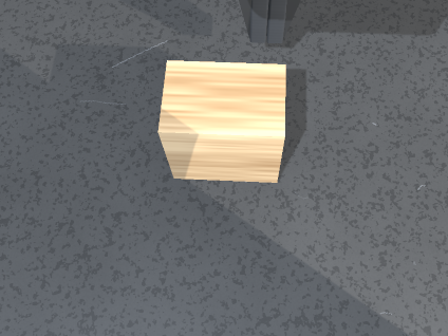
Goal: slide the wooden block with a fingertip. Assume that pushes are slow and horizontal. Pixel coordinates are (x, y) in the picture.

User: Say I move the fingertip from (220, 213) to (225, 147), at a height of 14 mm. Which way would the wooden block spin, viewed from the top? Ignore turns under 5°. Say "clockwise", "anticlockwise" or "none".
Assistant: none
